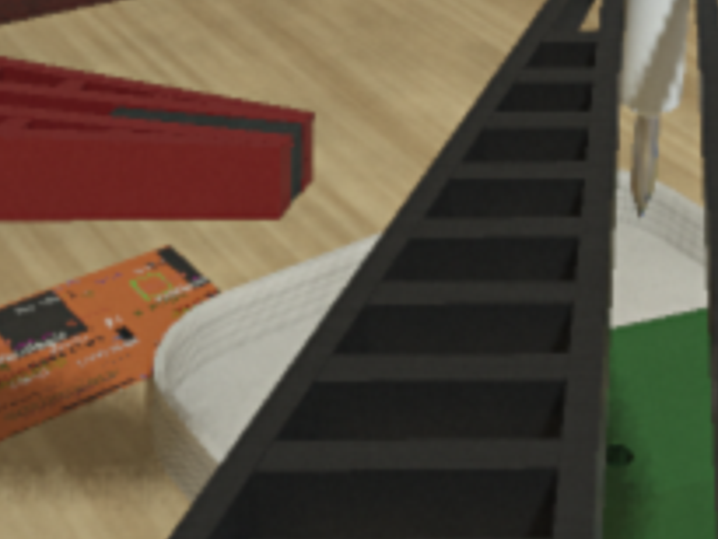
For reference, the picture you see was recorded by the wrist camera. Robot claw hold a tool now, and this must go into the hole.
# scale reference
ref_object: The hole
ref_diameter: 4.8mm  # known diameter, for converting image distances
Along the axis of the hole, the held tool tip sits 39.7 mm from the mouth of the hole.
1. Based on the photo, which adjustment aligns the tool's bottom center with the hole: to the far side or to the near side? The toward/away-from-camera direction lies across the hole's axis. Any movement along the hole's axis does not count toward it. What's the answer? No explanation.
Far side

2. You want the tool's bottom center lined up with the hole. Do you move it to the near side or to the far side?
Far side

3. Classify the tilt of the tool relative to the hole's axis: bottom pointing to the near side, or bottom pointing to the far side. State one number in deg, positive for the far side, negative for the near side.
6.7

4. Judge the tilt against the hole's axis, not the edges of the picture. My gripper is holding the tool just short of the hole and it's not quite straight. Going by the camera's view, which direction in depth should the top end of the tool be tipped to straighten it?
Away from the camera

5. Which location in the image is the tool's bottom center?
(640, 217)

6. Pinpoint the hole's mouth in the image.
(617, 455)

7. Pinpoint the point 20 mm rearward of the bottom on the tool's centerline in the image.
(649, 94)

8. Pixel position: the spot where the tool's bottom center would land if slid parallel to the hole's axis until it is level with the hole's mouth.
(617, 462)
